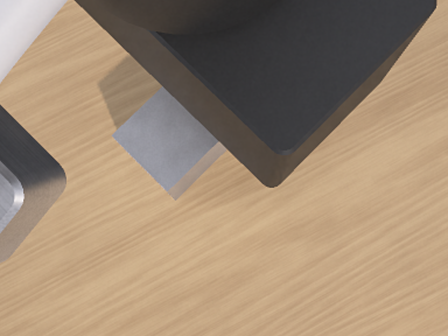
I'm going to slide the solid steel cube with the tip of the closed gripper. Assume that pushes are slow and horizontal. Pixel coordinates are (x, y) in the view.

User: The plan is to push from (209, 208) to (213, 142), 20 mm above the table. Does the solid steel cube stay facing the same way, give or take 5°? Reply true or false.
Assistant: false
